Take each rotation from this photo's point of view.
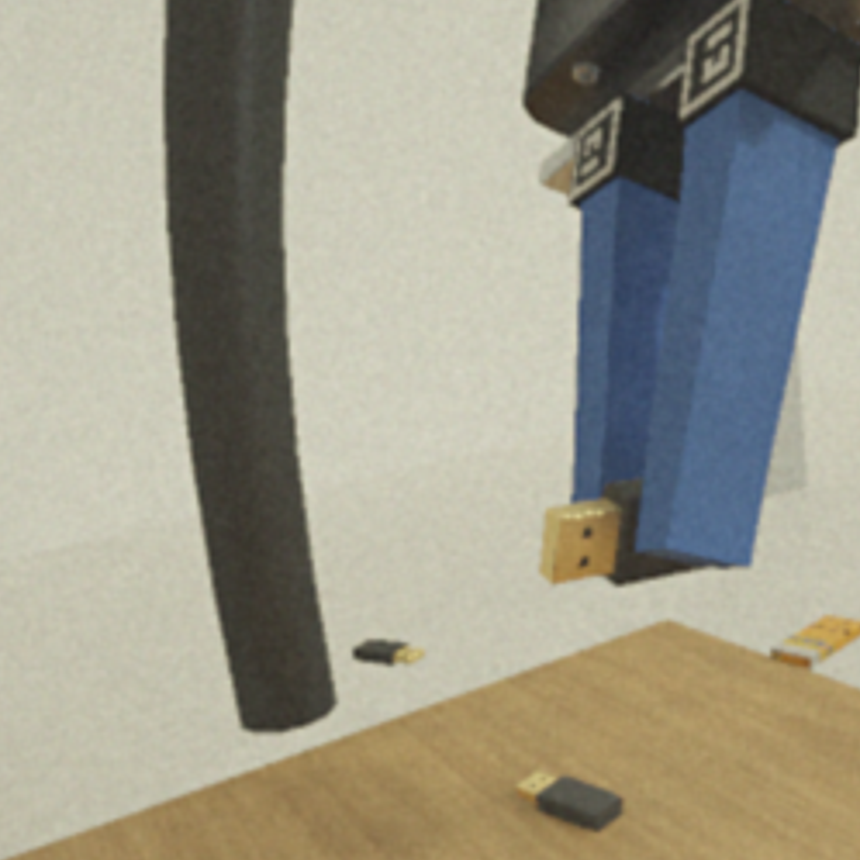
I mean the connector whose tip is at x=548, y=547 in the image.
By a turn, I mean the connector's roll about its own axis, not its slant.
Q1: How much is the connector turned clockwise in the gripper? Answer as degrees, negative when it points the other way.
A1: 28.4
